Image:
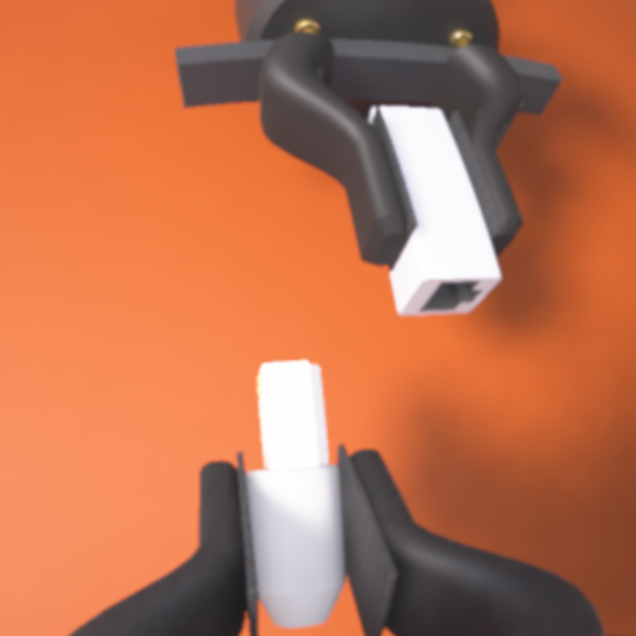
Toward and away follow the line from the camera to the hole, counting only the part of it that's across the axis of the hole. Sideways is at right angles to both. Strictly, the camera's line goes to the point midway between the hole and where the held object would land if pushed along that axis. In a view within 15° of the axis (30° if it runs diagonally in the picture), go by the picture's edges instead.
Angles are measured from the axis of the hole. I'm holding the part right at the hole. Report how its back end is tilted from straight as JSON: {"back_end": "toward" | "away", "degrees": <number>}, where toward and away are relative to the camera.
{"back_end": "away", "degrees": 5.5}

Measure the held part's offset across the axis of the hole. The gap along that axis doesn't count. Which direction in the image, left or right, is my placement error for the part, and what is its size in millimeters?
Left, 29.1 mm

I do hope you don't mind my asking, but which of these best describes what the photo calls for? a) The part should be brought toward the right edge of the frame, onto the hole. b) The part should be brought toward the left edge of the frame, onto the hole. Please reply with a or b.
a

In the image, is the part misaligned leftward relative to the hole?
Yes

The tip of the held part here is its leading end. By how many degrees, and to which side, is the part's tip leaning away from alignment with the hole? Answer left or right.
1.6 degrees, right

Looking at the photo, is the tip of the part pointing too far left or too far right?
It's pointing too far right.

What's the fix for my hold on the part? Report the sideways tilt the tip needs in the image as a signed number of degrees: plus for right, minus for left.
-1.6°
